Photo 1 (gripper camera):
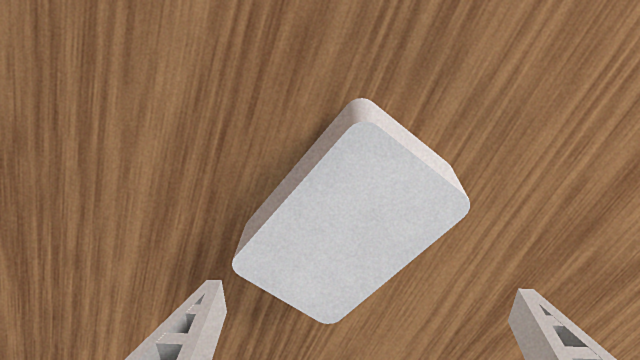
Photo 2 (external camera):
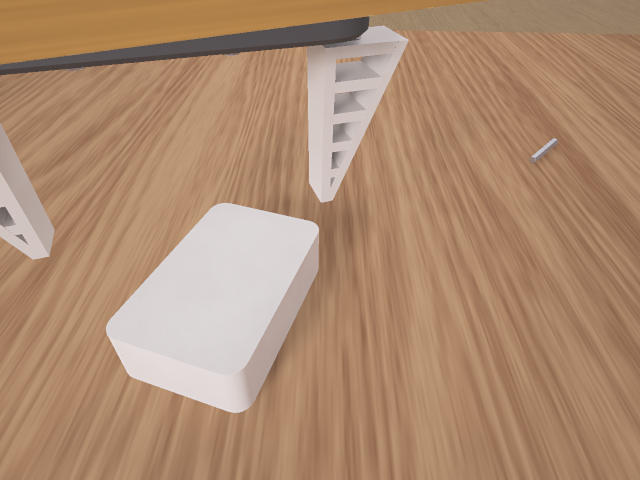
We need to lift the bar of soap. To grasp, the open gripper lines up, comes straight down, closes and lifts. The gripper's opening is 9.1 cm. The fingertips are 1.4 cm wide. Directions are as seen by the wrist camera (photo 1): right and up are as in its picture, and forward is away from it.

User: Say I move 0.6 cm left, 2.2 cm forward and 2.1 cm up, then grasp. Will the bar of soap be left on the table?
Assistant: No.

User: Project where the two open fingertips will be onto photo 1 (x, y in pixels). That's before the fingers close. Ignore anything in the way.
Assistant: [224, 223] and [468, 228]

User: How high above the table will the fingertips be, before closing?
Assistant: 2.1 cm

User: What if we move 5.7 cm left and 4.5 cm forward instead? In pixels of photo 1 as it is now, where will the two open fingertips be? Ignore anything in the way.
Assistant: [118, 265] and [326, 271]

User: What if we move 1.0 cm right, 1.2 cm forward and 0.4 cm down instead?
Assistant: [261, 296] and [524, 304]

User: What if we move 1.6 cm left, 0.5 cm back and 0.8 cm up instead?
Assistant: [169, 275] and [468, 283]
